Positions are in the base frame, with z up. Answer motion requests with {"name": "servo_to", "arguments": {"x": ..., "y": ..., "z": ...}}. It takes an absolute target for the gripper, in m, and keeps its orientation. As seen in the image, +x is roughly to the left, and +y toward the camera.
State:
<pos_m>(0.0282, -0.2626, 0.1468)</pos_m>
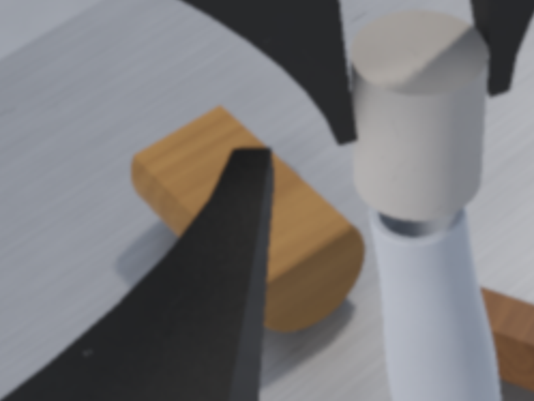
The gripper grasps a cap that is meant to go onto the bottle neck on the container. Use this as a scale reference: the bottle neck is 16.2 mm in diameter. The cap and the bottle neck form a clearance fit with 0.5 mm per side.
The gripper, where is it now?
(0.0282, -0.2626, 0.1468)

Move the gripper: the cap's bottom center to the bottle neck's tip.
{"name": "servo_to", "arguments": {"x": 0.0290, "y": -0.2628, "z": 0.1393}}

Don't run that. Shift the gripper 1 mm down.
{"name": "servo_to", "arguments": {"x": 0.0282, "y": -0.2626, "z": 0.1458}}
